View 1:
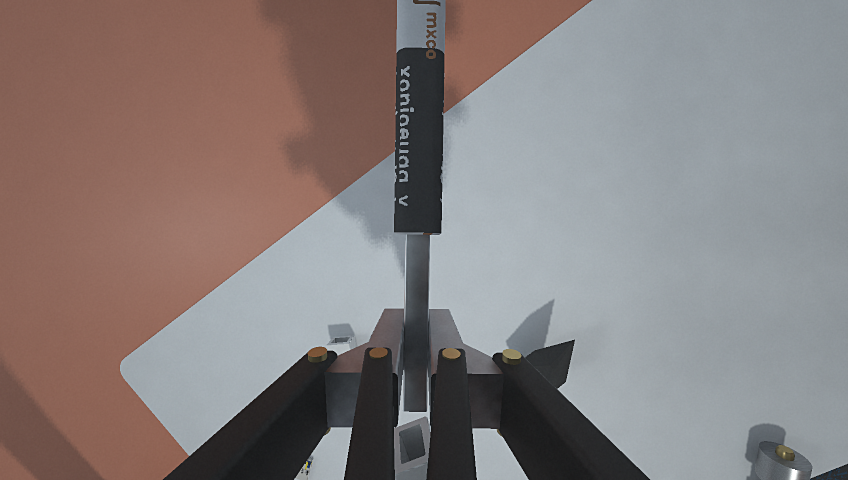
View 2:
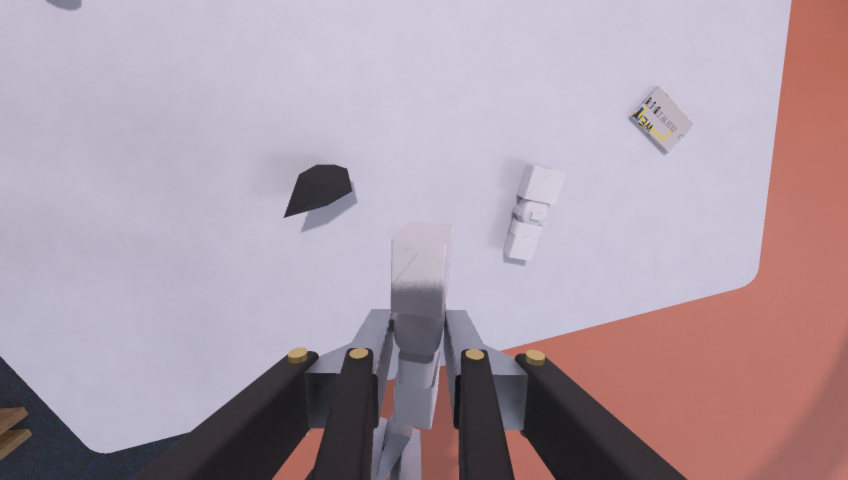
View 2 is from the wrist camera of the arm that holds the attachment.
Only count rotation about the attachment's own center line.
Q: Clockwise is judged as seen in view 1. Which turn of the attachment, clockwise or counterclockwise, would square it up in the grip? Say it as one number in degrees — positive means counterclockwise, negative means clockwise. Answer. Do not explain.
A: -10
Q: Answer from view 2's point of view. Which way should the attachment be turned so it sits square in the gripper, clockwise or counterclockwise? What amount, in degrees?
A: counterclockwise, 10°
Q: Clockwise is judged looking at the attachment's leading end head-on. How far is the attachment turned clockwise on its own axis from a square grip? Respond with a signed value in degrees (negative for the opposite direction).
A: -10
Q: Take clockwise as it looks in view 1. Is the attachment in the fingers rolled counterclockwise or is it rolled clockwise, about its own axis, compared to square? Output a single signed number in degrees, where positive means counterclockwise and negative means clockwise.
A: 10
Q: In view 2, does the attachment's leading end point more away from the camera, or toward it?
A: away
